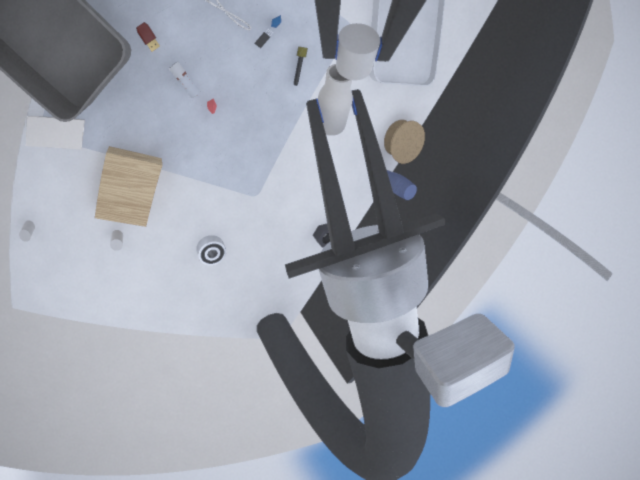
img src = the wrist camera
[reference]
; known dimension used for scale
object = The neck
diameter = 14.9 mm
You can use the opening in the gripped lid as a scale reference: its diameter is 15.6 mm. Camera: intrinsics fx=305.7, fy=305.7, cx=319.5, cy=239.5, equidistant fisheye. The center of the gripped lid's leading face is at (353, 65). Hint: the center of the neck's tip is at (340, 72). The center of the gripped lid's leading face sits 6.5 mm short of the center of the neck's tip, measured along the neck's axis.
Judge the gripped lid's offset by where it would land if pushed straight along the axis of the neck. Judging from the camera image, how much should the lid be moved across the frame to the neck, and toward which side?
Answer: 6.4 mm toward the left
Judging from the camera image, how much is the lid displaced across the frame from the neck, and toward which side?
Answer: 6.4 mm toward the right
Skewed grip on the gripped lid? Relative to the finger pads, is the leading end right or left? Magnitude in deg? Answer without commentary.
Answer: 0.0°
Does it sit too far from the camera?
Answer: Yes.
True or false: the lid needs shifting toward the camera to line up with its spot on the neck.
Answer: True
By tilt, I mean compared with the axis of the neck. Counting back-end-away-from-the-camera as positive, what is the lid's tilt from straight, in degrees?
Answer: -10.4 degrees
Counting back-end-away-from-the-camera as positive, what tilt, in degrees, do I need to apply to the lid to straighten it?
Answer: 10.4 degrees
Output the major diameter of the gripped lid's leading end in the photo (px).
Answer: 36 px
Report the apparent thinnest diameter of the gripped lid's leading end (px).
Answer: 28 px
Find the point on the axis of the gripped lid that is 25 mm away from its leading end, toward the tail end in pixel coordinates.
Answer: (359, 38)
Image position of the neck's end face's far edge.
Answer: (342, 63)
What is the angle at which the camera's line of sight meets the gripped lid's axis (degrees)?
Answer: 33.3°
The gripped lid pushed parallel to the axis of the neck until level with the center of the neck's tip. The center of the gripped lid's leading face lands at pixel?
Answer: (352, 73)
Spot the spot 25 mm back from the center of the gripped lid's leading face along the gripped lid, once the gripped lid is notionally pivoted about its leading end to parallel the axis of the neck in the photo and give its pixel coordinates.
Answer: (362, 32)
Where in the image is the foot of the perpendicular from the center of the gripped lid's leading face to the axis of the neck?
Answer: (341, 65)
